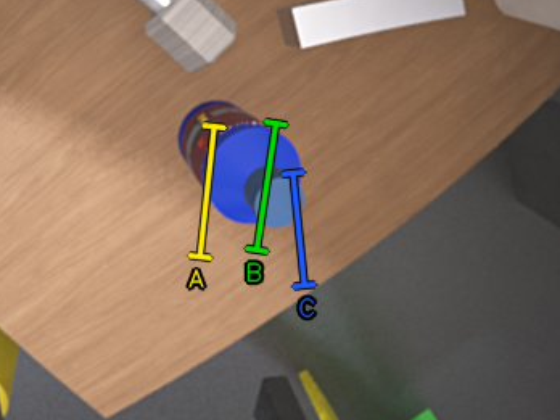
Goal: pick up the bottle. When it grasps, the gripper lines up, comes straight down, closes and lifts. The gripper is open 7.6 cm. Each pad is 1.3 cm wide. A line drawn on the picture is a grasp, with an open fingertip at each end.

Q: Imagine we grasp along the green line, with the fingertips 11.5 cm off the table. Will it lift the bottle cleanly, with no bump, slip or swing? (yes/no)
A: yes
